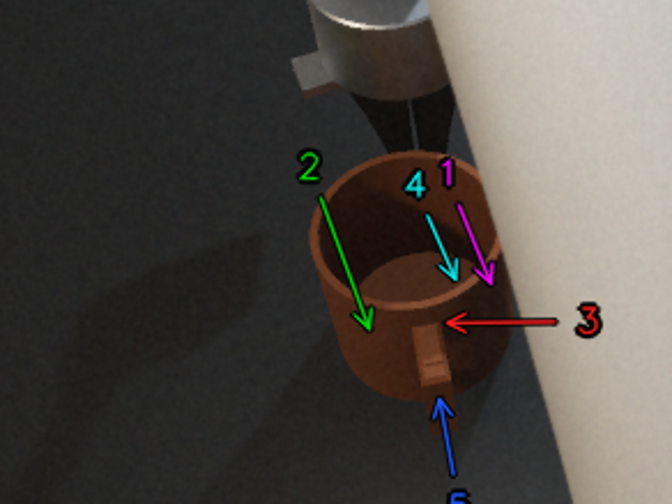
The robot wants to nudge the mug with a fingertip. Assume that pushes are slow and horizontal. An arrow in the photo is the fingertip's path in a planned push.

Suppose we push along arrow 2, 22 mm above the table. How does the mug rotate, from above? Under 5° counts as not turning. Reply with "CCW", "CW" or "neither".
CCW
